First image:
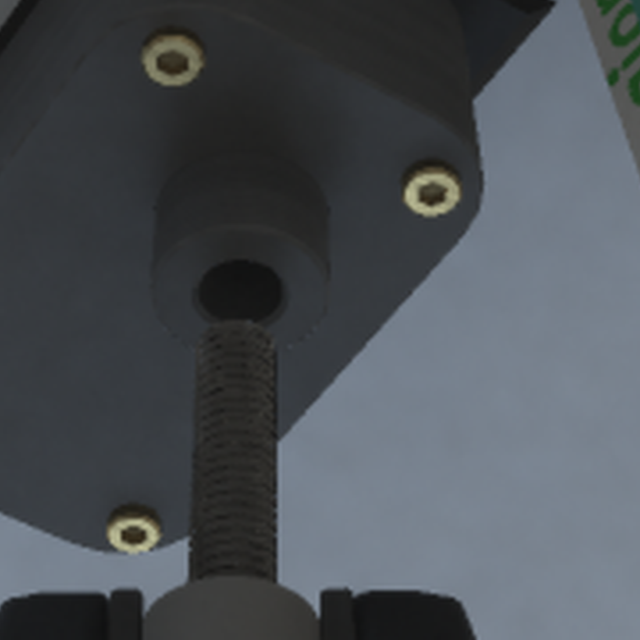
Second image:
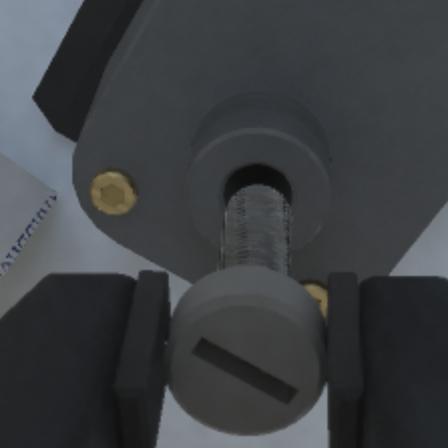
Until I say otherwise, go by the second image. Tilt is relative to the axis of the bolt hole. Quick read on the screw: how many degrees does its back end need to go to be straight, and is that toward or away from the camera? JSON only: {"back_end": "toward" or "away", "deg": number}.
{"back_end": "away", "deg": 5}
